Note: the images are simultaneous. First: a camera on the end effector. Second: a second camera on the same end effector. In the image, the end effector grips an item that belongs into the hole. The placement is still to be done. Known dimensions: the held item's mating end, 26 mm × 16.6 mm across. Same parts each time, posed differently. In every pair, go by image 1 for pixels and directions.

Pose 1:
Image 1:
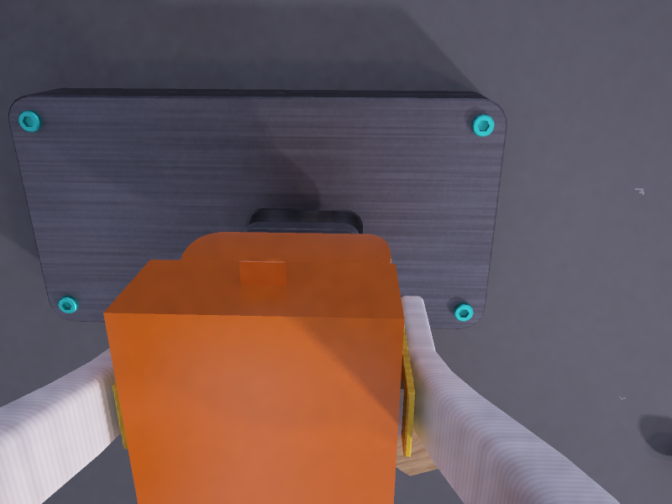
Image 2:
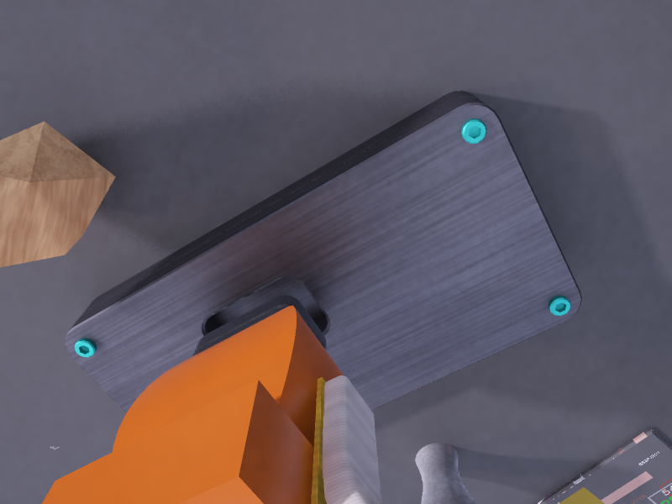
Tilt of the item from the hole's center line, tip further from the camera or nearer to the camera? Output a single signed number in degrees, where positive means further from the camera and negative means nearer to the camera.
0

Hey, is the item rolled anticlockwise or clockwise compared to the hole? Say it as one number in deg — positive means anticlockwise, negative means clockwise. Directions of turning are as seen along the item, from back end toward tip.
0

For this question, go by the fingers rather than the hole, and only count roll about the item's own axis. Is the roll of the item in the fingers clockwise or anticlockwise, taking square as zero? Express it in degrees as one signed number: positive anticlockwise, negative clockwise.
0

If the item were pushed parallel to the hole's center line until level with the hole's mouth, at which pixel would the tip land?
[304, 245]

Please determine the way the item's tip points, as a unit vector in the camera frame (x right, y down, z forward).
[0.03, -0.38, 0.93]

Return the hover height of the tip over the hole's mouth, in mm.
5.9 mm

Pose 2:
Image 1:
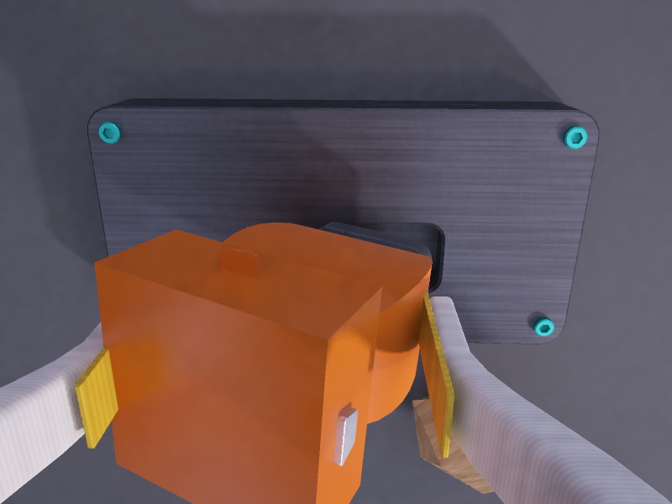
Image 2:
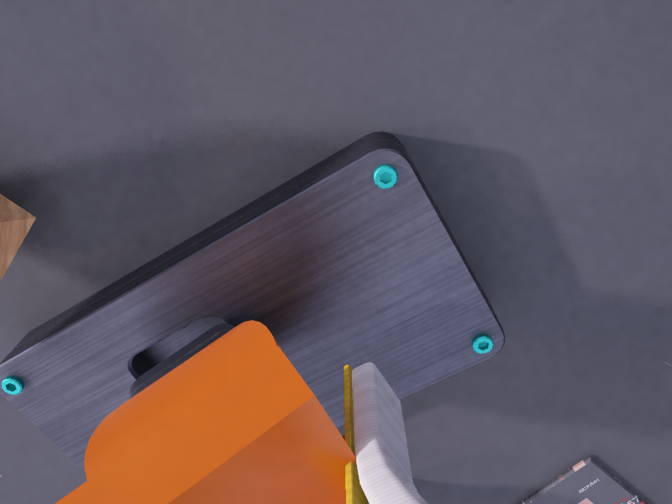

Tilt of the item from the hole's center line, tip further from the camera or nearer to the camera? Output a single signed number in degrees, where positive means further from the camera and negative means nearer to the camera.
5

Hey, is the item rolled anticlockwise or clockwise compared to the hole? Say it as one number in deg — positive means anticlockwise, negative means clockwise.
-4

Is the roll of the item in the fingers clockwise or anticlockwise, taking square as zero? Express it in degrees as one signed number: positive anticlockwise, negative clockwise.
-4

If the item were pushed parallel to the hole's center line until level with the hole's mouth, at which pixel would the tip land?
[374, 255]

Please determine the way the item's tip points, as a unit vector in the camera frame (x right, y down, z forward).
[0.45, -0.31, 0.84]

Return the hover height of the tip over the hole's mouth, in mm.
5.3 mm

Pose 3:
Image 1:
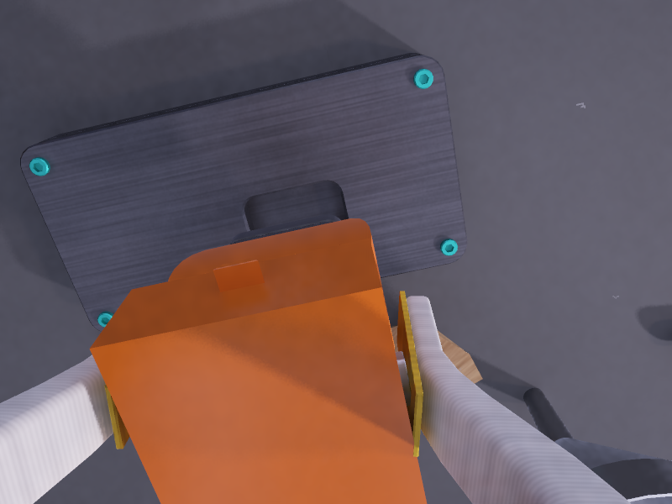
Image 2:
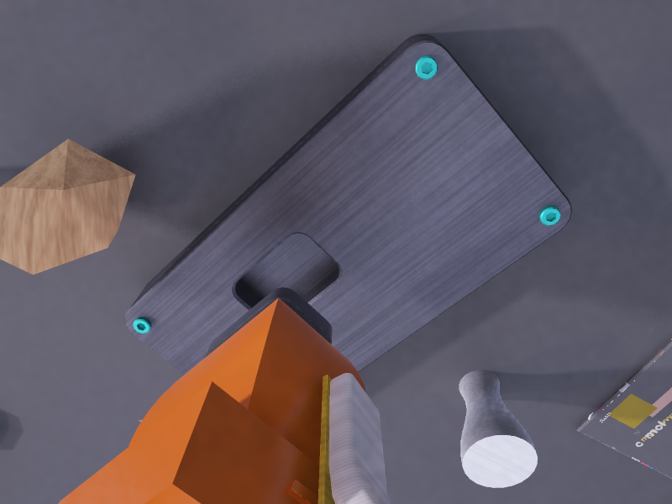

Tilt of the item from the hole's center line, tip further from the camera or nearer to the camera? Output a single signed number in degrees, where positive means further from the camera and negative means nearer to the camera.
0

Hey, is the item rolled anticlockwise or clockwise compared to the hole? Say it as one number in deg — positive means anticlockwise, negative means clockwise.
0

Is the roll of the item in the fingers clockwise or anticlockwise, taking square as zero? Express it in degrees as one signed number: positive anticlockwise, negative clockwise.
13

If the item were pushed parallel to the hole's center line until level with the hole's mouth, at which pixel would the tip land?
[296, 220]

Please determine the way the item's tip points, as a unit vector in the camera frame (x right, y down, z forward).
[-0.03, -0.38, 0.93]

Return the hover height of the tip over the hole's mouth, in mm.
24.1 mm
